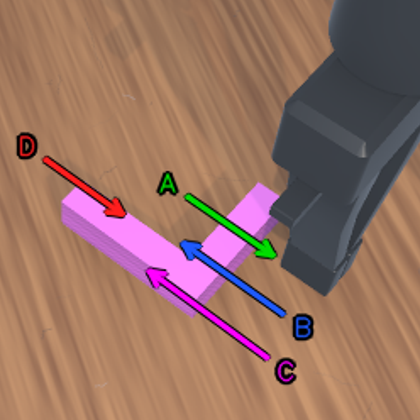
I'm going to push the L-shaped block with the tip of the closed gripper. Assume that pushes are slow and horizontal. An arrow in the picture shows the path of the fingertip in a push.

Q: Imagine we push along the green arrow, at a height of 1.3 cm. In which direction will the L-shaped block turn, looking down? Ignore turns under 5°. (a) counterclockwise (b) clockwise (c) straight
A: b
